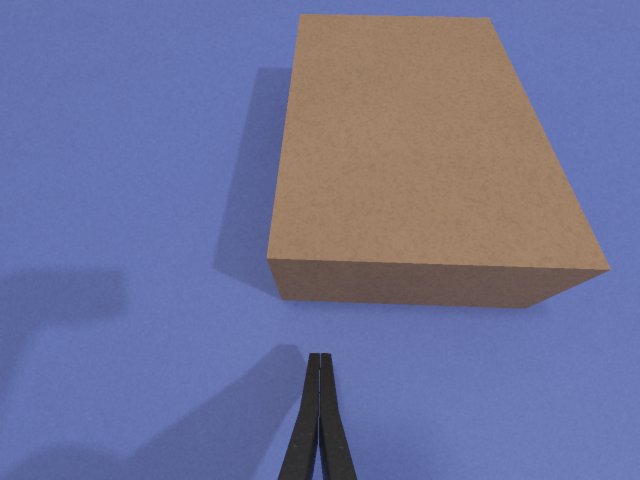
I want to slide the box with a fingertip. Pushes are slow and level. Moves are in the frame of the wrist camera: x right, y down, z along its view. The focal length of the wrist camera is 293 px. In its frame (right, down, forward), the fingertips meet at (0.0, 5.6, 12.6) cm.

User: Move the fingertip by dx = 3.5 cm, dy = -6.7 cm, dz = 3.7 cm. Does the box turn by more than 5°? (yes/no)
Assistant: no

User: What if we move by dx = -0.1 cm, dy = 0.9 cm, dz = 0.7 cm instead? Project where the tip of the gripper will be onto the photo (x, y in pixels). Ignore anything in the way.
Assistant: (317, 381)
